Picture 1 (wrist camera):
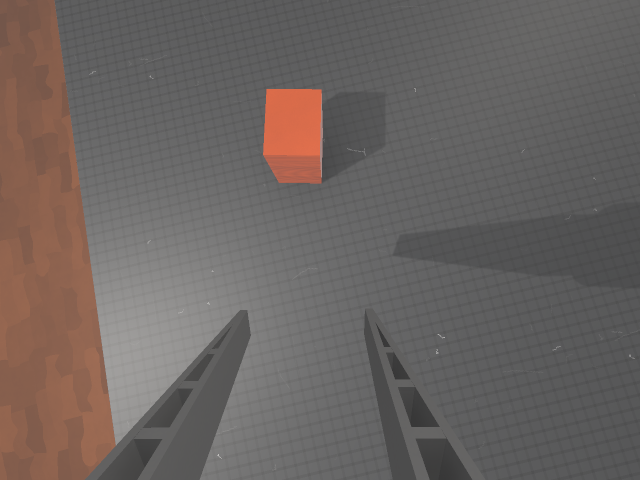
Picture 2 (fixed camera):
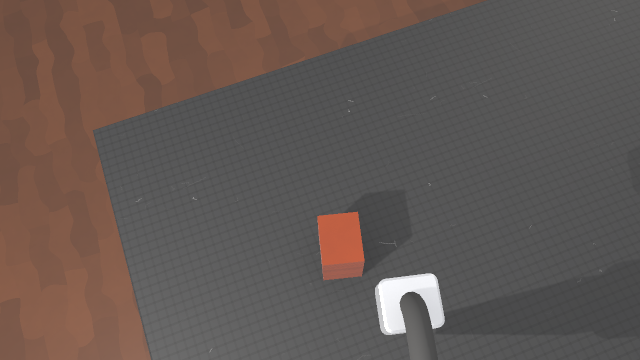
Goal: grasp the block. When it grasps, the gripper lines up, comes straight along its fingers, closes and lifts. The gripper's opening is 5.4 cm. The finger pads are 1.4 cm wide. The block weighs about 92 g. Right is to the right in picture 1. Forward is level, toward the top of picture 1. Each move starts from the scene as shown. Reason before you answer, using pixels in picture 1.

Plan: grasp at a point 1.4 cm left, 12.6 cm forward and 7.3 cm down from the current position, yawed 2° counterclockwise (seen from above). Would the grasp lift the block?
Open fingertips: (264, 144) and (330, 140)
Their height above the table: 2.4 cm
Way in: clear.
The fingers overlap it by 3.9 cm from their tips.
Width at the pads: 3.9 cm
Once gripped, the pads press on it head-on.
Weight: about 92 g
Center of mass: (297, 142)
The pads can hold that.
Answer: Yes

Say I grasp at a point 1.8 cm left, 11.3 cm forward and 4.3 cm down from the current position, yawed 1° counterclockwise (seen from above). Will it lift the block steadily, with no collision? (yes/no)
Open fingertips: (247, 141) and (326, 136)
Their height above the table: 5.4 cm
Way in: clear.
The fingers overlap it by 0.6 cm from their tips.
Width at the pads: 3.9 cm
Once gripped, the pads press on it about 10° from head-on.
Weight: about 92 g
Center of mass: (297, 142)
The pads can hold that.
Answer: yes

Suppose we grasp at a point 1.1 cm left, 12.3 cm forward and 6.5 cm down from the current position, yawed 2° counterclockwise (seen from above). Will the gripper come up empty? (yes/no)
Open fingertips: (266, 143) and (335, 139)
Their height above the table: 3.1 cm
Way in: clear.
The fingers overlap it by 3.1 cm from their tips.
Width at the pads: 3.7 cm
Once gripped, the pads press on it head-on.
Weight: about 92 g
Center of mass: (297, 142)
The pads can hold that.
Answer: no

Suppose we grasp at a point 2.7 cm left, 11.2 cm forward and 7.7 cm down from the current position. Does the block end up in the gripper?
Open fingertips: (249, 161) and (315, 159)
Their height above the table: 1.9 cm
Way in: a finger hits the block at (318, 155).
Answer: No.

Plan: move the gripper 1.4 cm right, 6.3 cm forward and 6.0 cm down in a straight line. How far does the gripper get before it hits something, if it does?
Path of the gripper's tip: (306, 322) to (332, 215)
Height above the table: 9.6 cm to 3.6 cm
Nothing is in the way.
Answer: All the way

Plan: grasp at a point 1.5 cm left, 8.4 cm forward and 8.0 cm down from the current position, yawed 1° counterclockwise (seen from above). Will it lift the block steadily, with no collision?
Open fingertips: (263, 196) and (329, 193)
Their height above the table: 1.6 cm
Way in: clear.
Between the pads: nothing. They close 0.9 cm to the side of it.
Answer: No

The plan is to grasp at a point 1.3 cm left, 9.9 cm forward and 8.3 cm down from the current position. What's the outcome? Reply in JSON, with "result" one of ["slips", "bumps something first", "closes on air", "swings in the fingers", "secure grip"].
Open fingertips: (267, 179) and (331, 178)
Their height above the table: 1.3 cm
Way in: clear.
The fingers overlap it by 1.4 cm from their tips.
Width at the pads: 3.7 cm
Once gripped, the pads press on it head-on.
Weight: about 92 g
Center of mass: (297, 142)
The pads can hold that.
Answer: {"result": "secure grip"}

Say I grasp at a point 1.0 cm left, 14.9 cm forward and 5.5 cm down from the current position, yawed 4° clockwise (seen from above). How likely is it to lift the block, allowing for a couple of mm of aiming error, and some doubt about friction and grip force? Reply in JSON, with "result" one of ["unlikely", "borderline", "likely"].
Open fingertips: (264, 100) and (336, 103)
Their height above the table: 4.1 cm
Way in: clear.
The fingers overlap it by 2.0 cm from their tips.
Width at the pads: 3.7 cm
Once gripped, the pads press on it head-on.
Weight: about 92 g
Center of mass: (297, 142)
The pads can hold that.
Answer: {"result": "likely"}
